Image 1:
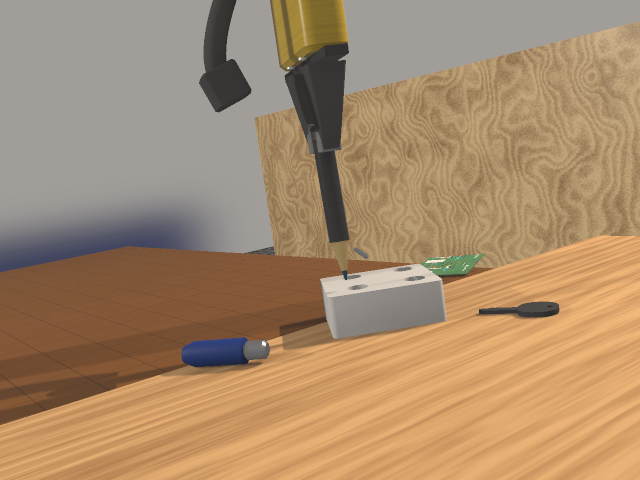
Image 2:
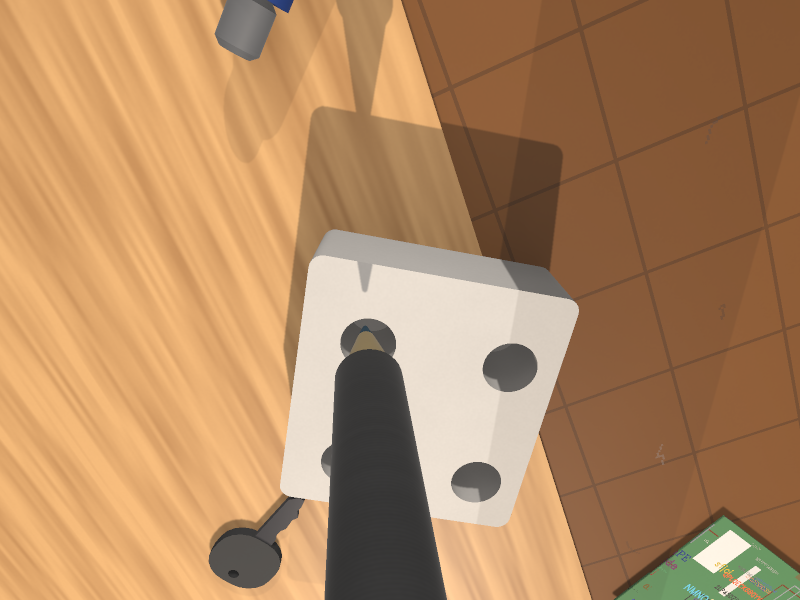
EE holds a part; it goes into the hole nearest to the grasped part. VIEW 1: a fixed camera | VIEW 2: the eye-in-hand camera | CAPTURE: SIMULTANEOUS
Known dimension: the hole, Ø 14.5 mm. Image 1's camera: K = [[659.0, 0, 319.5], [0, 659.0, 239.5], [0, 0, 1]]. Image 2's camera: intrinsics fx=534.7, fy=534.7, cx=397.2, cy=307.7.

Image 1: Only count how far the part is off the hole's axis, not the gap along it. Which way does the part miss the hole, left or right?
left
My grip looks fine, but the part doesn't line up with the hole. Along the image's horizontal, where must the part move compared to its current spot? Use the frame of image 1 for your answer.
To the right of it.
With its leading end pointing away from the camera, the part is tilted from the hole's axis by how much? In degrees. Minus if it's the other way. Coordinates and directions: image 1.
-5
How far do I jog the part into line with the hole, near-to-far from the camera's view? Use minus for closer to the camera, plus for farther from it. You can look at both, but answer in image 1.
+2.3 mm
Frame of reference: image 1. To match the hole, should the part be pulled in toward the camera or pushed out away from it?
Pushed out
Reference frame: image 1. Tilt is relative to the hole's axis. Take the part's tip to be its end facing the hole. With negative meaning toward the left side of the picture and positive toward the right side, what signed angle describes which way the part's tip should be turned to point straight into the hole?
-2°
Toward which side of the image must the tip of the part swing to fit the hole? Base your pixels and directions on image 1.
Left
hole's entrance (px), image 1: (357, 287)
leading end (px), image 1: (346, 280)
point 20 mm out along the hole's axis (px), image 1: (353, 257)
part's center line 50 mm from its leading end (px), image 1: (333, 204)
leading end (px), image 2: (365, 328)
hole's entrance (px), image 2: (368, 344)
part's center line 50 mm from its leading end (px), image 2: (374, 455)
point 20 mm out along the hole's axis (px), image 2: (363, 382)
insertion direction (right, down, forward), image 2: [0.00, -0.37, 0.93]
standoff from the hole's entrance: 6.3 mm
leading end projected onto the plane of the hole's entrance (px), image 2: (366, 318)
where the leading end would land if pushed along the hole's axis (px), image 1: (347, 289)
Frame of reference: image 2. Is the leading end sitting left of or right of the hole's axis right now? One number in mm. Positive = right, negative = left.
-1.3
